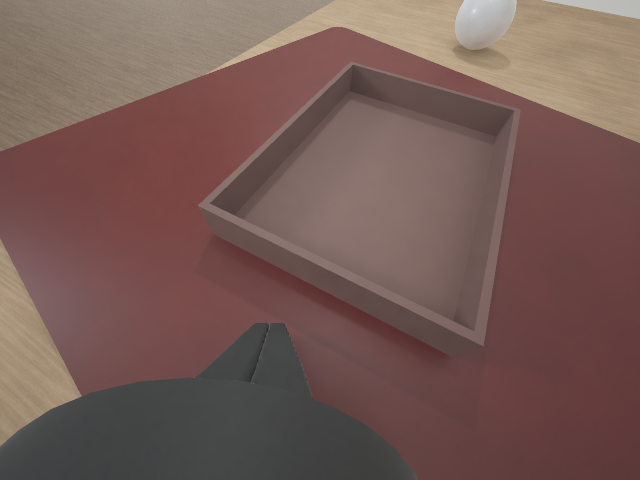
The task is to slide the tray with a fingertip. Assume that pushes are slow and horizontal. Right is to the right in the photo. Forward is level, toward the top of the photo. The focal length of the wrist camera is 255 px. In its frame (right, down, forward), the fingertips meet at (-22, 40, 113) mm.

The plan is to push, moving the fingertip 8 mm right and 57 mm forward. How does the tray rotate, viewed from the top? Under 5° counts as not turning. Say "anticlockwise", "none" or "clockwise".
clockwise

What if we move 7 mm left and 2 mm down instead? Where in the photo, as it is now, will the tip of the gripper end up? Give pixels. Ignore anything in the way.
(254, 332)

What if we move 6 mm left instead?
(256, 330)
